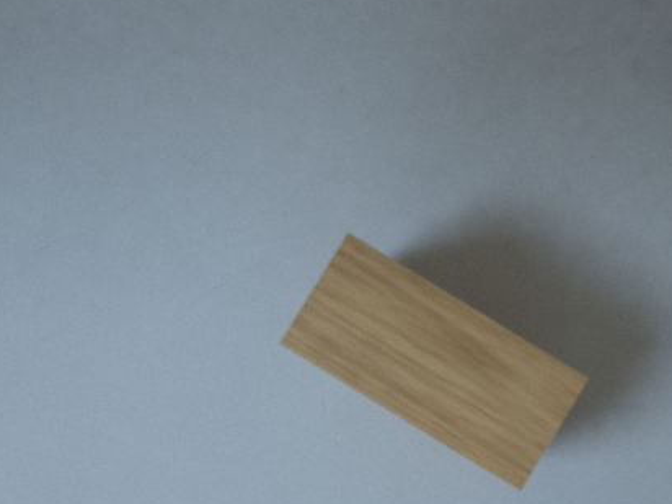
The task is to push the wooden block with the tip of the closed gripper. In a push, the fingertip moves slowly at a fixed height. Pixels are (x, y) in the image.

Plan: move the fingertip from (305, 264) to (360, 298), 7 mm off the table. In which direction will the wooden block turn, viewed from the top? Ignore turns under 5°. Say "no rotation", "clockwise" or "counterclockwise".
no rotation
